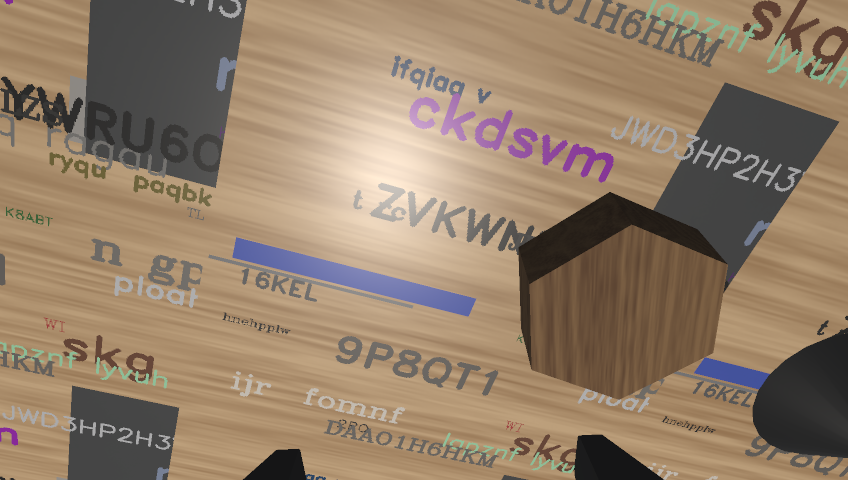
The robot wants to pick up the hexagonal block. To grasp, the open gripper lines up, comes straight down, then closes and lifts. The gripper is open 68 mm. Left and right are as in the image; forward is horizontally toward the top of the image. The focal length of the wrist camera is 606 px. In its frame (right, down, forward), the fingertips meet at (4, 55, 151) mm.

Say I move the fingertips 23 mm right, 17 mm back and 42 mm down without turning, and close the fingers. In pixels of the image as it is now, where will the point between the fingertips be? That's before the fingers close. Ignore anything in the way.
(505, 388)

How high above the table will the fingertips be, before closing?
14 mm

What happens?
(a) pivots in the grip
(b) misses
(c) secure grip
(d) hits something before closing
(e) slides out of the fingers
d
